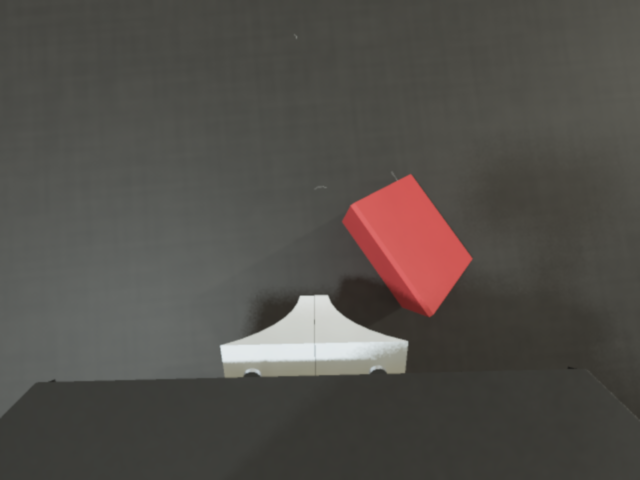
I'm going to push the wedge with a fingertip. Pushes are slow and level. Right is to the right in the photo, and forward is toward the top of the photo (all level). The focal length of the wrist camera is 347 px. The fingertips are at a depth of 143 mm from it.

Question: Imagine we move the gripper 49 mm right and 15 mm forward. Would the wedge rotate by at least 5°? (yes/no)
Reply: yes
